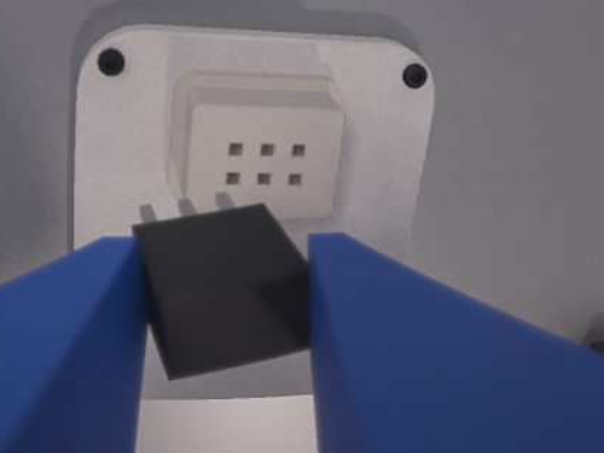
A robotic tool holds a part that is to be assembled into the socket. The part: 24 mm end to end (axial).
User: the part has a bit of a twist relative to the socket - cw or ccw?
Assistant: ccw
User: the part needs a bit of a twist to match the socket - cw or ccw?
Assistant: cw
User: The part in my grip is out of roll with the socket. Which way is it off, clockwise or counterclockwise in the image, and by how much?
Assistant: Counterclockwise, by 8°.
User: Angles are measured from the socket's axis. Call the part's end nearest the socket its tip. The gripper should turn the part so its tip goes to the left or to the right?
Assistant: So the tip goes to the right.
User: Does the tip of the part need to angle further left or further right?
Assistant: Further right
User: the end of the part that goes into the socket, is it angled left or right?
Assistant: left
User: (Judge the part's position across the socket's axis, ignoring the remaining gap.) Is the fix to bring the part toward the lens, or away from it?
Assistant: Away from the lens, 6 mm.
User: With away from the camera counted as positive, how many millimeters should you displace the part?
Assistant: 6 mm
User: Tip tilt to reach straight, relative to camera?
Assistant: 3° away from the camera.
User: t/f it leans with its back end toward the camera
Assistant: false
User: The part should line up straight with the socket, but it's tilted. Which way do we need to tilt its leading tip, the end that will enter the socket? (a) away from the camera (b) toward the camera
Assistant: a
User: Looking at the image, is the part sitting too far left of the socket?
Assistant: Yes
